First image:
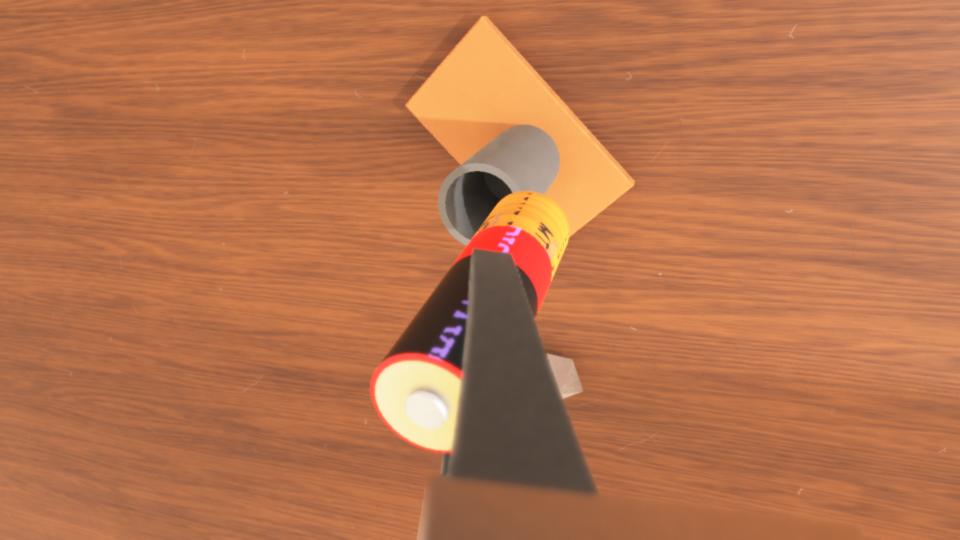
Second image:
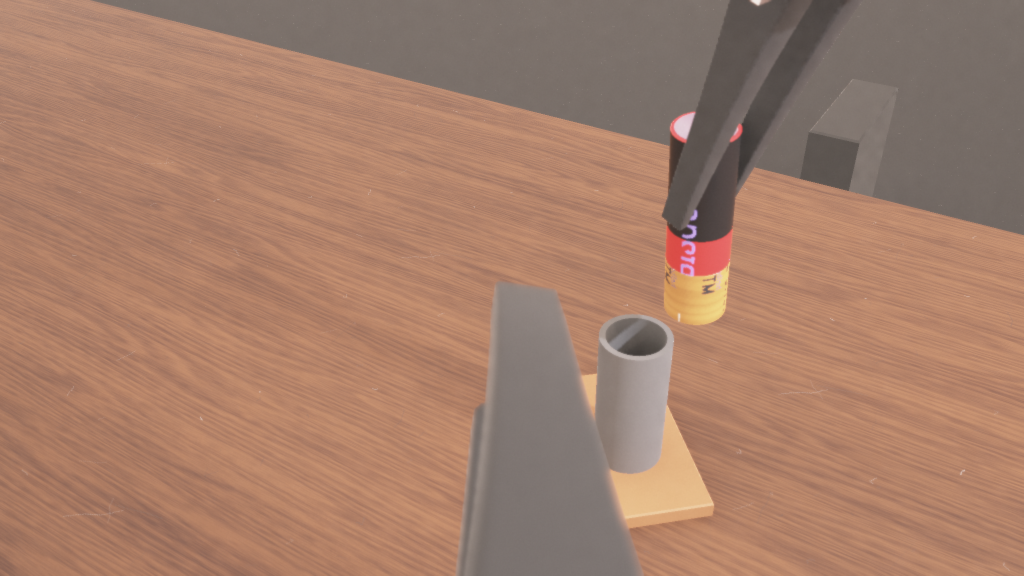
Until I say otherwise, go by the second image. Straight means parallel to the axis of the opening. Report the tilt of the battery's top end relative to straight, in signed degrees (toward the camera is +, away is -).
+4.0°
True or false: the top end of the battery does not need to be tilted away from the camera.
False
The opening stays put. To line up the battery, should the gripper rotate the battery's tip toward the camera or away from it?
Rotate the tip 4.0° toward the camera.
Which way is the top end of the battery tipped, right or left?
It's tipped left.
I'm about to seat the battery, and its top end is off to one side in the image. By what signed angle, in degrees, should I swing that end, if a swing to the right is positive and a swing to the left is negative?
2.8°
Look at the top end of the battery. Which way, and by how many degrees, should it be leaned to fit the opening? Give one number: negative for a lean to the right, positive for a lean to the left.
-2.8°
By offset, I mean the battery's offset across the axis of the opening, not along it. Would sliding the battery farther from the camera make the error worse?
No
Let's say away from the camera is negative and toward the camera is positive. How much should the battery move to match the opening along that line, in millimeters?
-5.2 mm
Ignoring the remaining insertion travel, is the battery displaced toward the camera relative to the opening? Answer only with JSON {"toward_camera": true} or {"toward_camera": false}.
{"toward_camera": true}
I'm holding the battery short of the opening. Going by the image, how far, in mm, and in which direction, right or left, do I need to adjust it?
19.2 mm, left
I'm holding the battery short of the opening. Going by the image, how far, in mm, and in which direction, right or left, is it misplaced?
19.2 mm, right
